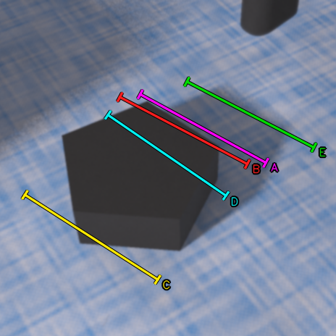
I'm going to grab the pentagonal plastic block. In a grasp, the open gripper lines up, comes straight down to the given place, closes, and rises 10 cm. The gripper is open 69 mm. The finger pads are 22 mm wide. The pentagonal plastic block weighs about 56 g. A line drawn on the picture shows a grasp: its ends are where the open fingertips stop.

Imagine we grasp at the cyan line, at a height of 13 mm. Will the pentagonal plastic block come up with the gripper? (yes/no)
yes
